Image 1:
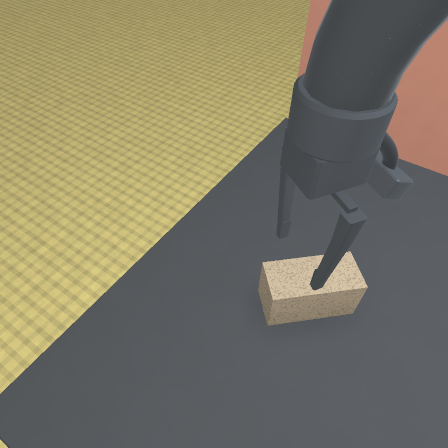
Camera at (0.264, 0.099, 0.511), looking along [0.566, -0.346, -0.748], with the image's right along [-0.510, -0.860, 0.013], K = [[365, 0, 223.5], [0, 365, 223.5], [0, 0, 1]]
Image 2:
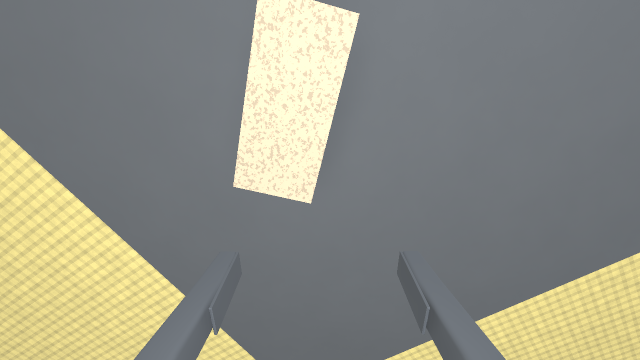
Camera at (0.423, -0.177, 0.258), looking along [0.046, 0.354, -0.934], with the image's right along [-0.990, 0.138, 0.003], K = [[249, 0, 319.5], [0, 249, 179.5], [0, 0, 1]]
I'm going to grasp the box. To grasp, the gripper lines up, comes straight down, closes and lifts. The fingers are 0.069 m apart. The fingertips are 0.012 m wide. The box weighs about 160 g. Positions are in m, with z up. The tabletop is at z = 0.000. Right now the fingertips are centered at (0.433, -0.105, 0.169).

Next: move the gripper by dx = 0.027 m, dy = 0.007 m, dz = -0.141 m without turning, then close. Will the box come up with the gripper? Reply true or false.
false
